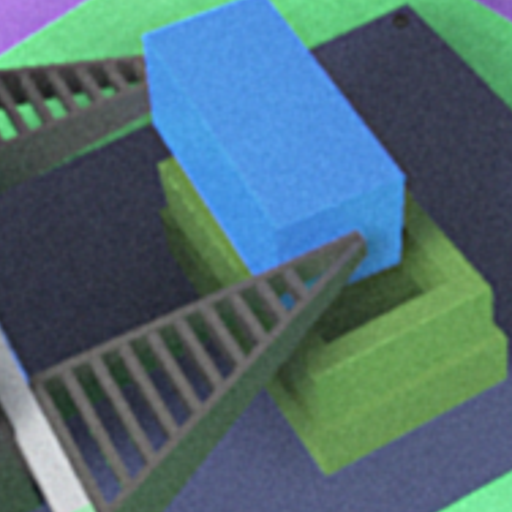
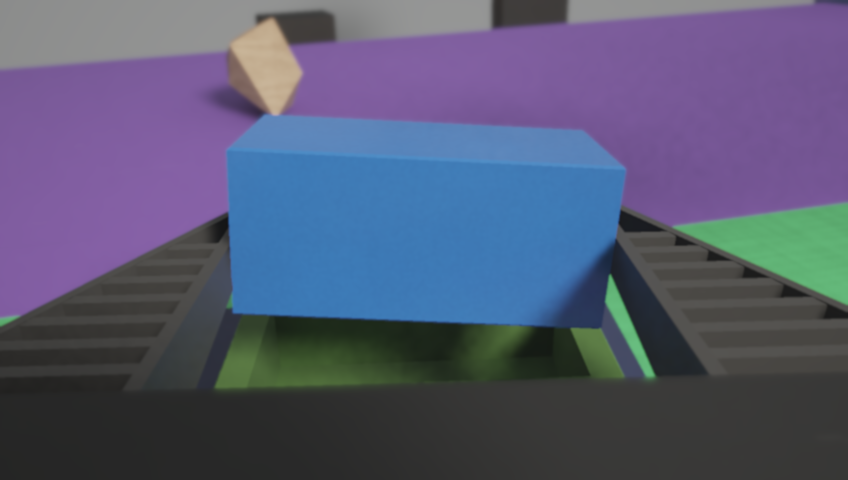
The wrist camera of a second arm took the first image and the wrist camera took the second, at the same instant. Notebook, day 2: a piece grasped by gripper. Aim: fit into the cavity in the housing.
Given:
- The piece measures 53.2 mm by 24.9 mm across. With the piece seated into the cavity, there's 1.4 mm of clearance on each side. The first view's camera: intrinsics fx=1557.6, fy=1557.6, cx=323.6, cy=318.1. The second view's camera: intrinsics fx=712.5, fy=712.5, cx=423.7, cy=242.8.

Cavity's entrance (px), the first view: (316,221)
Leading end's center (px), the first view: (272,191)
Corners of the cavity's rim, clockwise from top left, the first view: (192,167), (307,112), (450,280), (325,345)
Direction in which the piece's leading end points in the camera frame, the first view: [0.00, 0.59, 0.81]
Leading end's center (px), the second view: (418,287)
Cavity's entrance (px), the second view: (417,337)
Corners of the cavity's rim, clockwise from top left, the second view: (272,305), (556,294), (590,375), (245,389)
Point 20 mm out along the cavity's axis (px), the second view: (413,235)
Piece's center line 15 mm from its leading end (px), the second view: (423,198)
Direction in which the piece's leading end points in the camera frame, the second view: [-0.05, 0.94, 0.35]
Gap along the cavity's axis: 14.4 mm
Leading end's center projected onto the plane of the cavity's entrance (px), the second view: (420,363)
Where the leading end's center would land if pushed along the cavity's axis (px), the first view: (281,240)
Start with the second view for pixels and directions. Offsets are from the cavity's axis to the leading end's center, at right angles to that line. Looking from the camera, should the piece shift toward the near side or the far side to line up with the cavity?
Far side
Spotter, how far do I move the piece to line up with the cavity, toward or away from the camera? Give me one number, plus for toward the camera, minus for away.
-8.1 mm
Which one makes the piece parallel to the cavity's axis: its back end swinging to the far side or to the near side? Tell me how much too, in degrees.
Near side, 4.0°
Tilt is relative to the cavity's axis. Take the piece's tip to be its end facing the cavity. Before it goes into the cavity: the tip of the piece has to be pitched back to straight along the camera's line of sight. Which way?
Away from the lens
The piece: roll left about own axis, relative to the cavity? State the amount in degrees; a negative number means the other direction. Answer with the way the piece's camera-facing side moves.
1.3
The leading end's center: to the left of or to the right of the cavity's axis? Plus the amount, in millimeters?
Right, 0.4 mm
